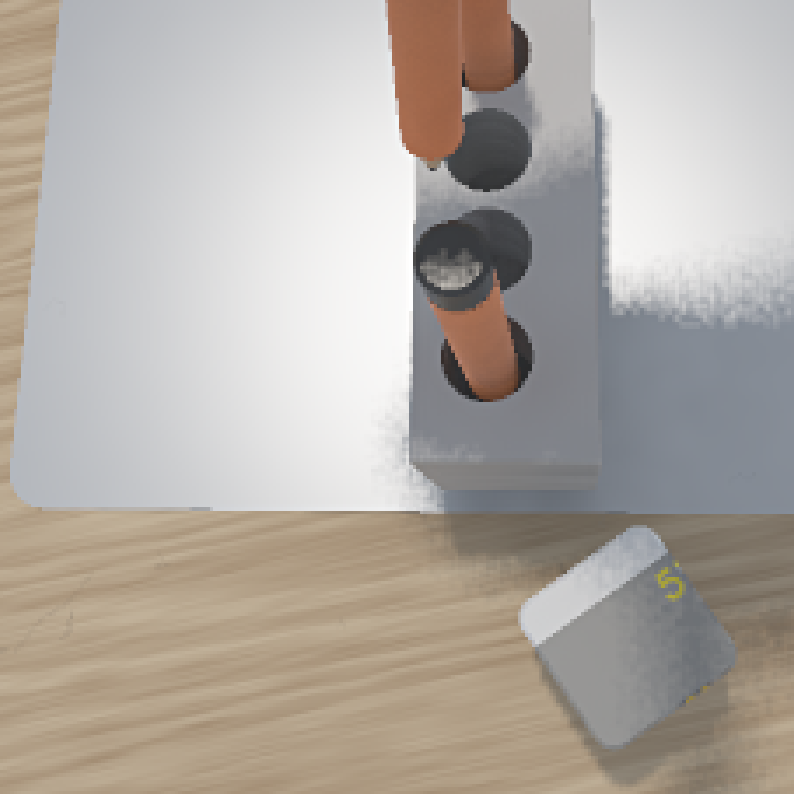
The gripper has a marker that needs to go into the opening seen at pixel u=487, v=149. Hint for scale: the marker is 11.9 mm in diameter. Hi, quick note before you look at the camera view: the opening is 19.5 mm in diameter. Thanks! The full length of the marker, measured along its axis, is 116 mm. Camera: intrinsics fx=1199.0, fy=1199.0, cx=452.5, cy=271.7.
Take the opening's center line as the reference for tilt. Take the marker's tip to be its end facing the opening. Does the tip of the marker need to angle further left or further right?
Further right
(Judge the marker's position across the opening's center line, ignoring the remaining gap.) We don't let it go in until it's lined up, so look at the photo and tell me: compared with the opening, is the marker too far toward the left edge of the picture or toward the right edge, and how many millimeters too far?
Toward the left edge, 11.9 mm
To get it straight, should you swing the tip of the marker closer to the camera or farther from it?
farther
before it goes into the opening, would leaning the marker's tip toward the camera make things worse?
yes
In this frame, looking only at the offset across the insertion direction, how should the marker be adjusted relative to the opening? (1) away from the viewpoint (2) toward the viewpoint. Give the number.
1
